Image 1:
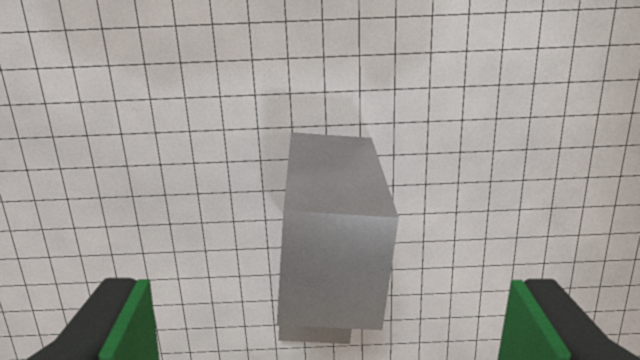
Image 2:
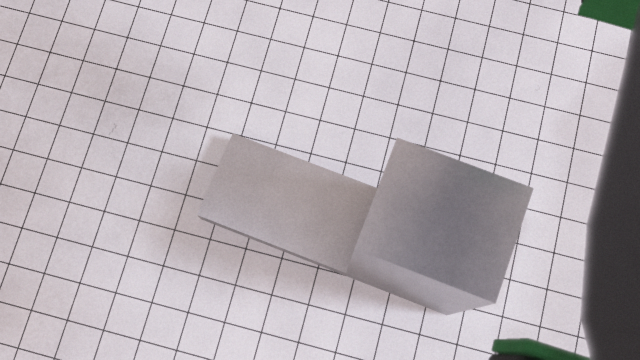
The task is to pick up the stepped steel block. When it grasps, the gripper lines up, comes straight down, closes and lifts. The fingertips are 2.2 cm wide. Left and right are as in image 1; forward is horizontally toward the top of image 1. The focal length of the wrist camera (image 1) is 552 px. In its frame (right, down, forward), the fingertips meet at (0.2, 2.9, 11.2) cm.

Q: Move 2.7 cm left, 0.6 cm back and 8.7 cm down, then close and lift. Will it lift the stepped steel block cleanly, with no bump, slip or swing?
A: No.

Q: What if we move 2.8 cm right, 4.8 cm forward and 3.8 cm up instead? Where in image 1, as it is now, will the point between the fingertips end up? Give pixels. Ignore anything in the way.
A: (614, 175)
